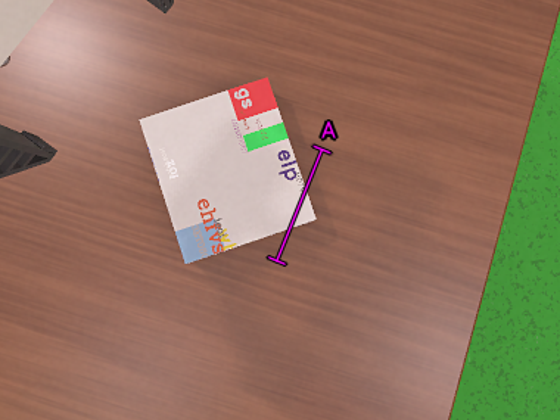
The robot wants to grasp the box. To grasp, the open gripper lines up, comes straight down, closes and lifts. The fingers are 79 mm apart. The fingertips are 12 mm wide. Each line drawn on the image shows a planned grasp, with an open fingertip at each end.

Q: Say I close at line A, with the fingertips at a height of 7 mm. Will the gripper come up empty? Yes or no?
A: Yes
